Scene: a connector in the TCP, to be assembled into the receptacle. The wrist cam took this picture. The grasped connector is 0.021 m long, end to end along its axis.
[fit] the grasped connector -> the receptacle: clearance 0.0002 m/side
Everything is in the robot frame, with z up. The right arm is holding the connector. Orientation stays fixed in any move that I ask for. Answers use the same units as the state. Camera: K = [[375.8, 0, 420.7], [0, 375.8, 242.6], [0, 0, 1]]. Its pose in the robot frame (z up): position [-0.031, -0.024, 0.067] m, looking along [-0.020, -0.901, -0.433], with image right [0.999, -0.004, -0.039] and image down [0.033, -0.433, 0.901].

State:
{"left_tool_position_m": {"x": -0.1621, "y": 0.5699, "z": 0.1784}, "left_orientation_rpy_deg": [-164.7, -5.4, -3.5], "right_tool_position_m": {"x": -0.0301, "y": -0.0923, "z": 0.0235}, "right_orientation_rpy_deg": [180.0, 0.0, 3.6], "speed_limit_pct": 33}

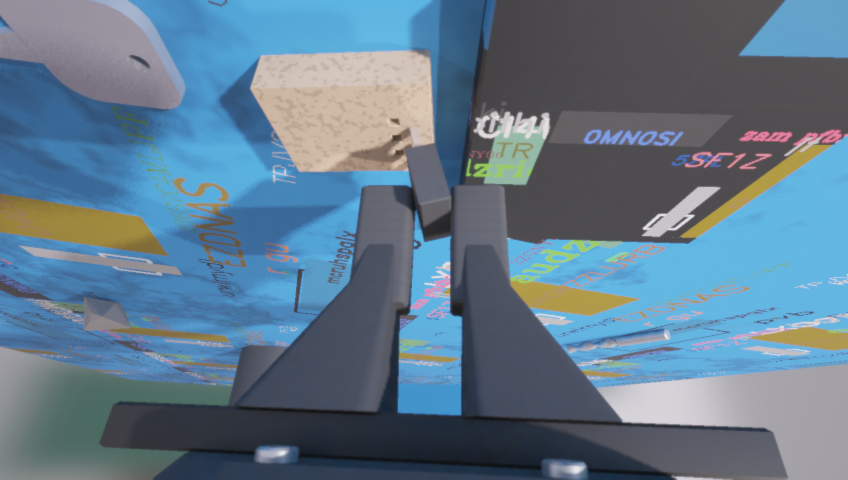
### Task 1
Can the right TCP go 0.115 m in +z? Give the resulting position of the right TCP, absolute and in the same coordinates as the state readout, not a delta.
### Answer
{"x": -0.0301, "y": -0.0923, "z": 0.1385}
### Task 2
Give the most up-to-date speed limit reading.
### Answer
33%
